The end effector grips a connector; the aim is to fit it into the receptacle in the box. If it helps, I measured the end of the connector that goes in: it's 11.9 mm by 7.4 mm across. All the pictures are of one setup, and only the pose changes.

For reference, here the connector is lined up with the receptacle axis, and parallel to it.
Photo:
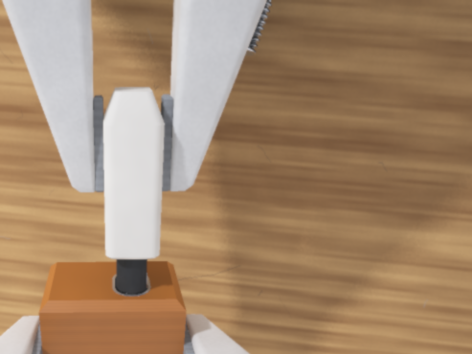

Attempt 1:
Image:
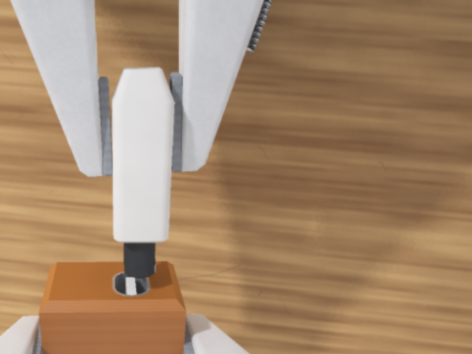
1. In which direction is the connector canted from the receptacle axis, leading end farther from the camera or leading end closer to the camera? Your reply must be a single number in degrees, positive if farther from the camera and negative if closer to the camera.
-1
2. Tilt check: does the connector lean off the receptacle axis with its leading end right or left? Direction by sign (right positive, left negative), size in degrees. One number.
0
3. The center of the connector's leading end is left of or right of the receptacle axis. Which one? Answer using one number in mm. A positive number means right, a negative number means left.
1.9
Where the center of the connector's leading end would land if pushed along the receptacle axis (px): (138, 282)

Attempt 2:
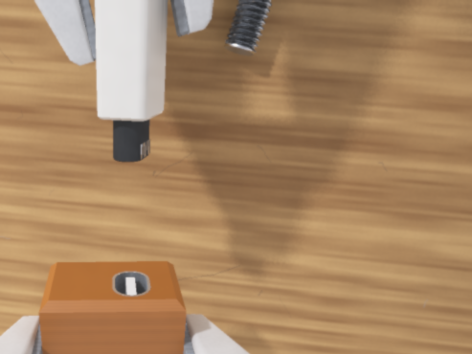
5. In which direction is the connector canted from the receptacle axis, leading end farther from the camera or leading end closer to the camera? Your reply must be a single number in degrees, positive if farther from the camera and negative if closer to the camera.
0
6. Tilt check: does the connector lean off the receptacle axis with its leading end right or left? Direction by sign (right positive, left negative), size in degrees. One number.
0
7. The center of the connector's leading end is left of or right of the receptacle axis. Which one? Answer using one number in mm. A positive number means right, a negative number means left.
-0.2
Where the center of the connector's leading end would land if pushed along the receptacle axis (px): (130, 259)

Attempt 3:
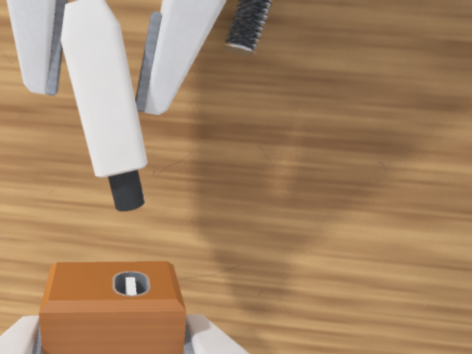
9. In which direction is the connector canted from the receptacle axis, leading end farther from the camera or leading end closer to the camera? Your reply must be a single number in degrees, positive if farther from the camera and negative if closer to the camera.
1
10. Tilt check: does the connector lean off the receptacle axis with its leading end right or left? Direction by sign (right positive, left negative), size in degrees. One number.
13
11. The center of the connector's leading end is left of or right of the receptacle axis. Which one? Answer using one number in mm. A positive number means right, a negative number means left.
-0.5
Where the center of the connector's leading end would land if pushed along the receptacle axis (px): (129, 266)
